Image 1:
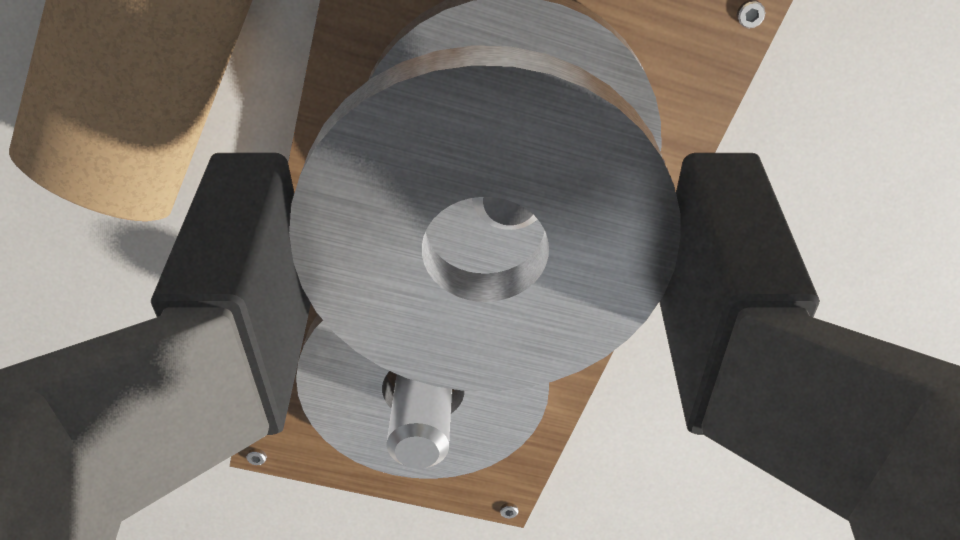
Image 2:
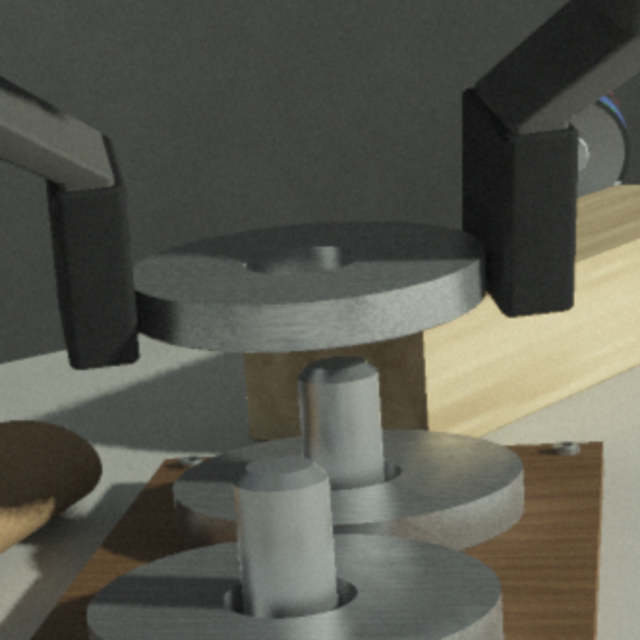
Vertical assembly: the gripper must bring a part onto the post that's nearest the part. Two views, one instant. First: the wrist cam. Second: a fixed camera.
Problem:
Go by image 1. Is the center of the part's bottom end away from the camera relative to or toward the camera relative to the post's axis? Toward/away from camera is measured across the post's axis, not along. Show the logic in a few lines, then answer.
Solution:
Image 1: leading end at (485, 224), post at (510, 201)
Image 2: leading end at (305, 304), post at (336, 363)
Let g be the gap along the axis, d the offset away from image 1's camera, and s the offset to the right in image 1
s ≈ -3.7 mm
In image 1 it looks 2.9 mm out along the axis: 0.47 g + 0.88 d + 0.03 s = 2.9
In image 2 it looks 8.7 mm out along the axis: 0.98 g - 0.22 d + 0.04 s = 8.7
Solving: g = 8.7 mm, d = -1.3 mm
Answer: Toward

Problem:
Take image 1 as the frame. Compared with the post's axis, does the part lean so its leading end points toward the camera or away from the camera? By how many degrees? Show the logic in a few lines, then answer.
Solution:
Leading end at (485, 224)
10 mm back along its center line: (485, 267)
If it were straight, that would be at (485, 263)
The difference has a component of 3.6 px away from the camera
At about 6.71 px/mm, that's 3.6 / 6.71 = 0.5 mm
Its rear end leans asin(0.5 / 10) = 3° that way, so its leading end points toward the camera
Answer: Toward, 3 degrees
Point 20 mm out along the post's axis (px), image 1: (514, 276)
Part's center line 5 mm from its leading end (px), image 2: (303, 271)
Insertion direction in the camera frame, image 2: [0.13, 0.95, 0.29]
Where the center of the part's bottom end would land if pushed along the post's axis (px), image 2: (309, 364)
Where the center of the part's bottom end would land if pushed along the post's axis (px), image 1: (485, 194)

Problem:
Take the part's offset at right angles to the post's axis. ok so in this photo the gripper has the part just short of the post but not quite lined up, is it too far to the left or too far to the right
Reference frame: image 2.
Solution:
too far to the left

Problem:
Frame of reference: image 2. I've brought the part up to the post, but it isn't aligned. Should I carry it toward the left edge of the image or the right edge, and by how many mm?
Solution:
The right edge, 3.9 mm
